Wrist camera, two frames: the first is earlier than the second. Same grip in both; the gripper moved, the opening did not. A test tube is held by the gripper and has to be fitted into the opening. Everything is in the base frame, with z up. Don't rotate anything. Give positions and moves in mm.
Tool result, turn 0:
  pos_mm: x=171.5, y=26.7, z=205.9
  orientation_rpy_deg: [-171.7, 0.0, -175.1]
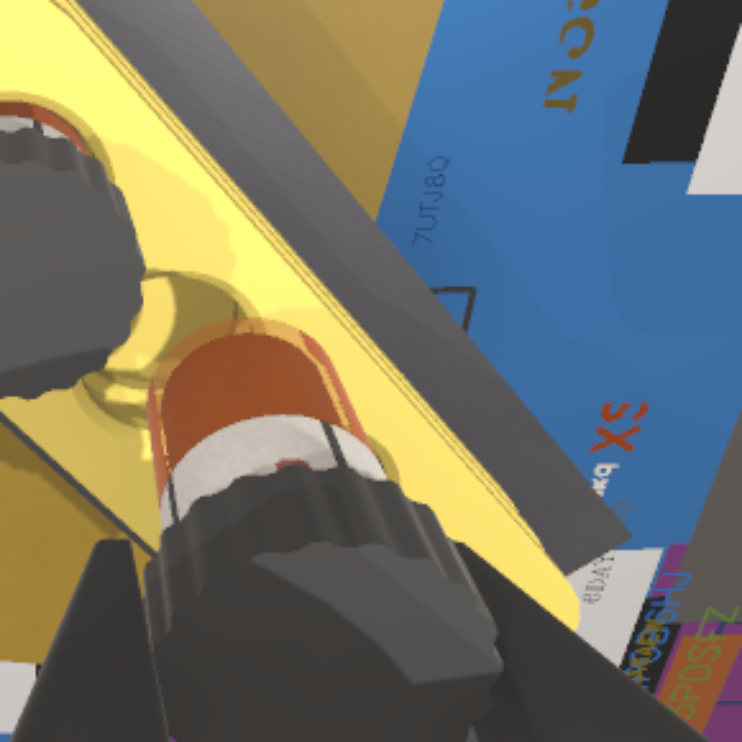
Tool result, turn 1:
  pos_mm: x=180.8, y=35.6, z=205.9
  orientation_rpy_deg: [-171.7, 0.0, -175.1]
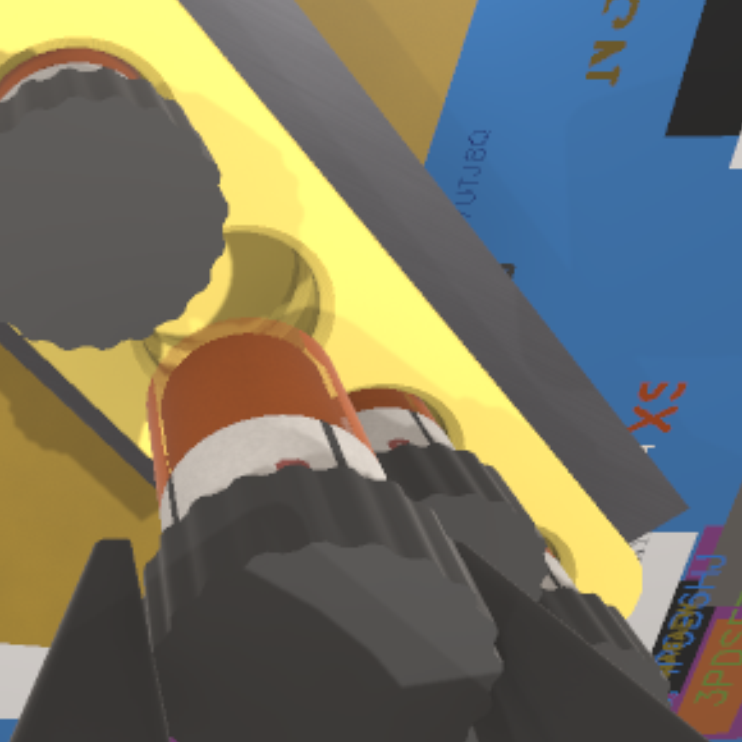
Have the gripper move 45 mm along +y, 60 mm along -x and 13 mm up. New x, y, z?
x=120.8, y=80.6, z=218.9
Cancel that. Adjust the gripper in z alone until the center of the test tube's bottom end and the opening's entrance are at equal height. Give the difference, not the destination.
x=0.0, y=0.0, z=-23.9
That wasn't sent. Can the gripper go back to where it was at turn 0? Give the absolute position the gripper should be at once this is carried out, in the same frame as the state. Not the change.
x=171.5, y=26.7, z=205.9
